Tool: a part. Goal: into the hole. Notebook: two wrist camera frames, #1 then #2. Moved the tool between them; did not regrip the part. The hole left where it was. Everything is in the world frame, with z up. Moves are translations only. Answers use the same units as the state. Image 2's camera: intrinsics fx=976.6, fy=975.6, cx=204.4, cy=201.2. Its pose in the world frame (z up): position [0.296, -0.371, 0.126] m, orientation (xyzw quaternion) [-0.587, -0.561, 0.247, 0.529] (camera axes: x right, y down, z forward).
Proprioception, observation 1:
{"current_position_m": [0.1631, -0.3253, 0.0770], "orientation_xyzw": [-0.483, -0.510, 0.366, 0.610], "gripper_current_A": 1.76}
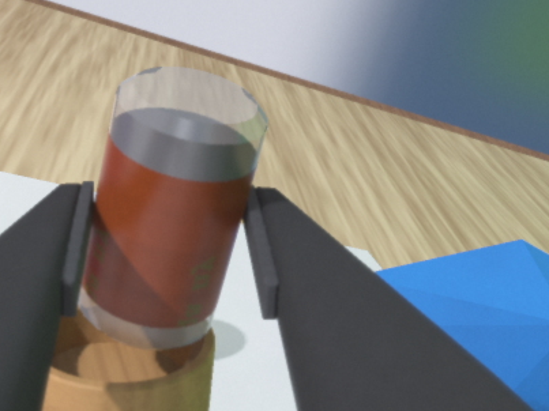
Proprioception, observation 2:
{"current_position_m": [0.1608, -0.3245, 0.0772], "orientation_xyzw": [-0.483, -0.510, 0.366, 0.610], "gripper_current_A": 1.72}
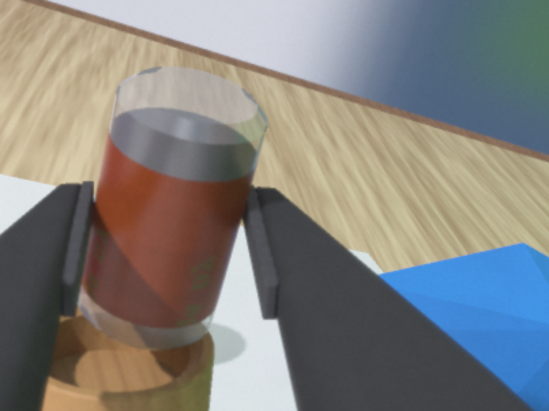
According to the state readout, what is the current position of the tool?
[0.1608, -0.3245, 0.0772]

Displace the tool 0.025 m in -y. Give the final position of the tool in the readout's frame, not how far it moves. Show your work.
Now at [0.1608, -0.3245, 0.0772]
Move by [0.0000, -0.0250, 0.0000]
x: 0.1608 + 0.0000 = 0.1608
y: -0.3245 - 0.0250 = -0.3495
z: 0.0772 + 0.0000 = 0.0772
Answer: [0.1608, -0.3495, 0.0772]

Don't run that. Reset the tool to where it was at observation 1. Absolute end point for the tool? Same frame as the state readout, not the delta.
[0.1631, -0.3253, 0.0770]

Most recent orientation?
[-0.483, -0.510, 0.366, 0.610]
